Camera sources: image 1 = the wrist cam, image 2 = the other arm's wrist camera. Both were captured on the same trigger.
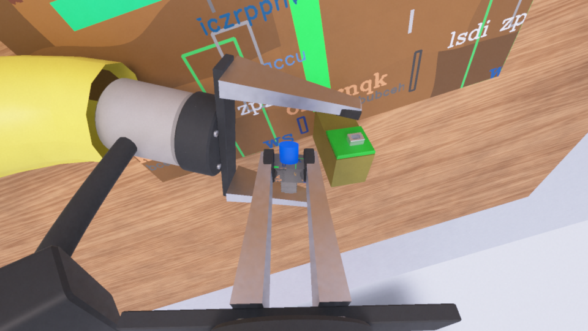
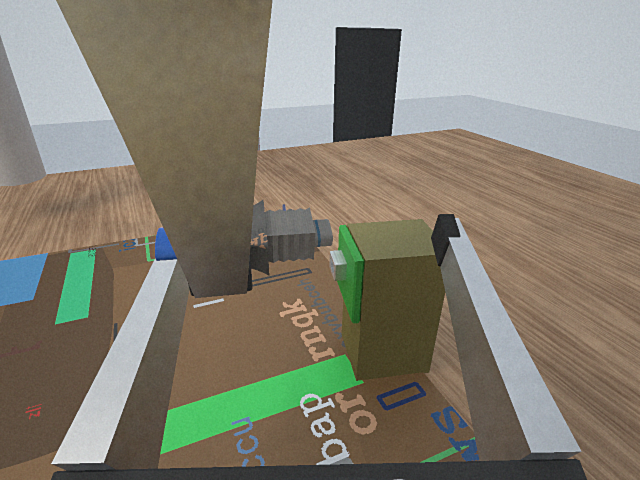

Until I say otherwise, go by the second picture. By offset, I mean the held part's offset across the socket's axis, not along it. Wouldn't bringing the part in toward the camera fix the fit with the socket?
No

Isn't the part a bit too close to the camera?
Yes

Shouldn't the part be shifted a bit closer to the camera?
No

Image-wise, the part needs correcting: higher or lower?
Lower

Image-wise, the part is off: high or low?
High
